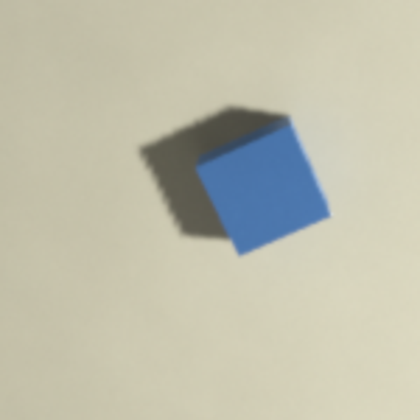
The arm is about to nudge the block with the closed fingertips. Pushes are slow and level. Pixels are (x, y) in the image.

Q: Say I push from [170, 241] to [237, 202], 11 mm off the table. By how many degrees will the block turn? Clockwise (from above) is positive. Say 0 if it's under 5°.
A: 0
